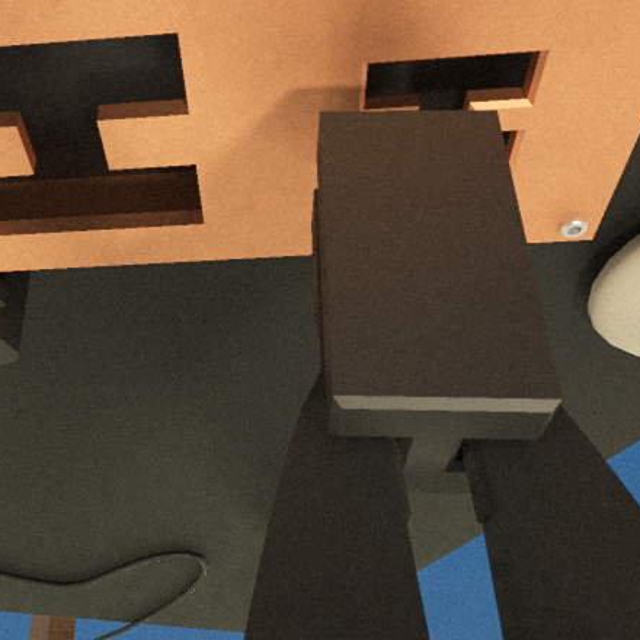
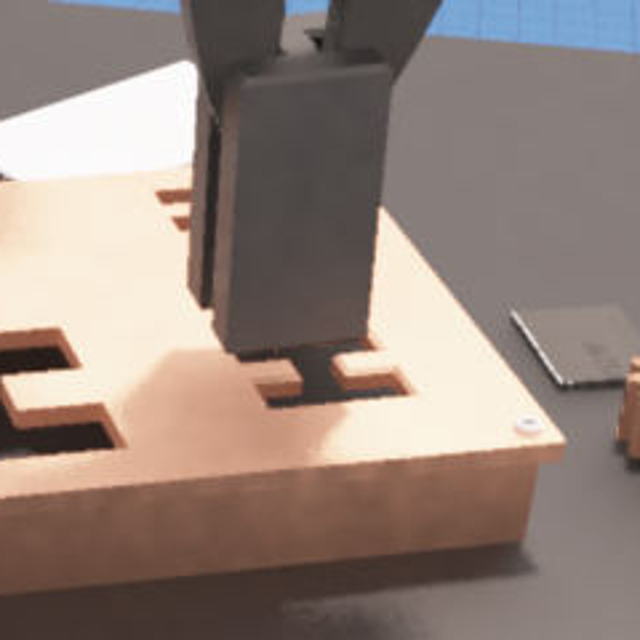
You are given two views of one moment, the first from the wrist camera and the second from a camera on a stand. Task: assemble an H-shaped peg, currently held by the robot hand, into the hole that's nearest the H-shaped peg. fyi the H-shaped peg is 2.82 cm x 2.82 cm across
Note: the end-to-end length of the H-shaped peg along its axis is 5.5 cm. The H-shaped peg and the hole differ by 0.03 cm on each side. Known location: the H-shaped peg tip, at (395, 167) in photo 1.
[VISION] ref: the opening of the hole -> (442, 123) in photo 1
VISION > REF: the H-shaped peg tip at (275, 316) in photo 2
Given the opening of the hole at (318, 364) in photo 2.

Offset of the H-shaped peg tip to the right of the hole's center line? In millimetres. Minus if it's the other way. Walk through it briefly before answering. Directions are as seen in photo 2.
Leading end at (275, 316), hole at (318, 364)
Gap along the axis ≈ 10.9 mm
Pushed straight in, it lands at (268, 366)
Its miss has a component of 48.8 px left
Scale that way ≈ 5.12 px/mm
Offset = 48.8 / 5.12 = 9.5 mm
Answer: -9.5
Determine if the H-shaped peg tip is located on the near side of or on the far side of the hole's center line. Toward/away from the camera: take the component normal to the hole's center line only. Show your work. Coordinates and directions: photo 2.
Photo 2: leading end at (275, 316), hole at (318, 364)
Photo 1: leading end at (395, 167), hole at (442, 123)
Let g be the gap along the axis, d the offset away from photo 2's camera, and s the offset to the right in photo 2
s ≈ -9.5 mm
In photo 2 it looks 8.2 mm out along the axis: 0.88 g + 0.47 d = 8.2
In photo 1 it looks 5.2 mm out along the axis: 0.71 g - 0.54 d + 0.44 s = 5.2
Solving: g = 10.9 mm, d = -3.0 mm
Answer: Near side
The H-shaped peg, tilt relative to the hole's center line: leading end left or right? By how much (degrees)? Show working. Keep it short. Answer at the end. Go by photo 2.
Leading end at (275, 316)
50 mm back along its center line: (293, 69)
If it were straight, that would be at (306, 69)
The difference has a component of 13.1 px left
At about 5.5 px/mm, that's 13.1 / 5.5 = 2.4 mm
Its tail end leans asin(2.4 / 50) = 3° that way, so its leading end points right
Answer: Right, 3 degrees
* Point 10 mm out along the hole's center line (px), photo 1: (451, 163)
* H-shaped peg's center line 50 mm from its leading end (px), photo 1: (425, 422)
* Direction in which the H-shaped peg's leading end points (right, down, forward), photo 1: [0.05, -0.81, 0.59]
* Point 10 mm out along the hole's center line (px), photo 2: (324, 318)
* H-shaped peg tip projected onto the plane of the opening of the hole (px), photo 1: (388, 123)
